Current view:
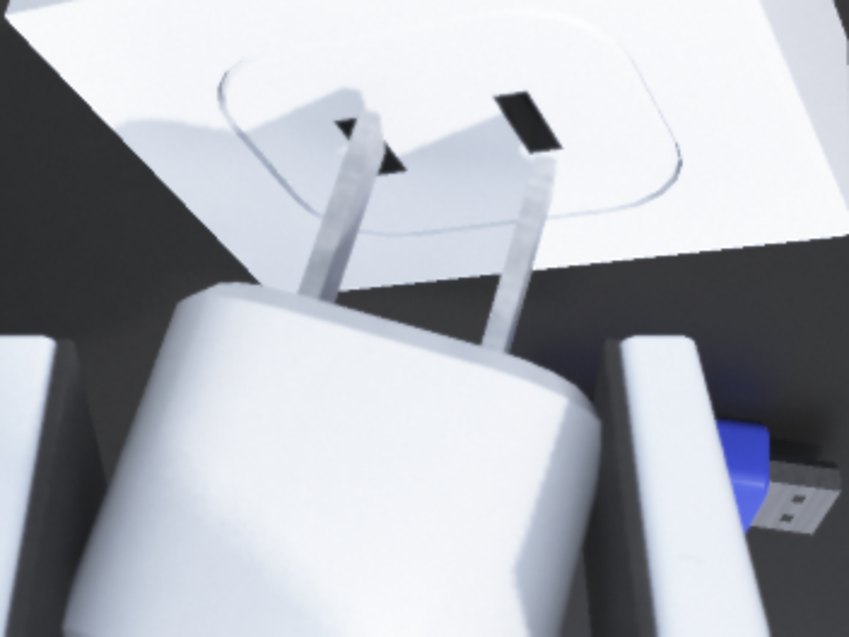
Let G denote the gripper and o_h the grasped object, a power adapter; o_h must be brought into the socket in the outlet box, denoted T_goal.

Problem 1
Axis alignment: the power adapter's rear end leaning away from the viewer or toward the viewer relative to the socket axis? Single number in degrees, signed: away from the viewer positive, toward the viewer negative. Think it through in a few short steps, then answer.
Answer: If it were straight, the power adapter would be seen about 56° from end-on
It's seen about 68° from end-on
Its rear end leans 68 - 56 = 12° away from the viewer, so its tip points toward the viewer
Answer: 12
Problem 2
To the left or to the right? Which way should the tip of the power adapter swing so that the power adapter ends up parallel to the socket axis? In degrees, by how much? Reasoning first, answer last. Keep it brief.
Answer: Tip at [459, 148]
30 mm back along its center line: [329, 566]
If it were straight, that would be at [405, 561]
The difference has a component of 76.8 px to the left
At about 16.19 px/mm, that's 76.8 / 16.19 = 4.7 mm
Its rear end leans asin(4.7 / 30) = 9° that way, so its tip points to the right
Answer: left, 9 degrees
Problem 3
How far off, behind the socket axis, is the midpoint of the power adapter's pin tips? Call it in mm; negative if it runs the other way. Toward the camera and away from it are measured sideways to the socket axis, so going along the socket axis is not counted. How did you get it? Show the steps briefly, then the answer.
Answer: Tip at [459, 148], socket at [448, 135]
Gap along the axis ≈ 3.1 mm
Pushed straight in, it lands at [464, 112]
Its miss has a component of 24.2 px toward the viewer
Scale that way ≈ 7.76 px/mm
Offset = 24.2 / 7.76 = 3.1 mm
Answer: -3.1
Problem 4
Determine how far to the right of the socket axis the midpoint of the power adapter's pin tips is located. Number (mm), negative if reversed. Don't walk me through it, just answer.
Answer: 0.9
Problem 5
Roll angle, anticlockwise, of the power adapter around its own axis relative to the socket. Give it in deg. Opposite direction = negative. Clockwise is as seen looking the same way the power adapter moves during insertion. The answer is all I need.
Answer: -25
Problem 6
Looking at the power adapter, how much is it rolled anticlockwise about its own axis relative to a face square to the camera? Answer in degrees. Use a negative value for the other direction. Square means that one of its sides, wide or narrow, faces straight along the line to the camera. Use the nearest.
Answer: 7
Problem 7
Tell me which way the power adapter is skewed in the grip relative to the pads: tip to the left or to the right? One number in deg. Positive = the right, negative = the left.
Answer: 17
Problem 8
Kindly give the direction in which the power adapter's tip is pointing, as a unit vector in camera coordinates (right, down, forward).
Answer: [0.29, -0.86, 0.41]
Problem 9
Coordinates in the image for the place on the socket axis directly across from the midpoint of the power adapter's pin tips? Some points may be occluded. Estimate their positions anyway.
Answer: [443, 170]
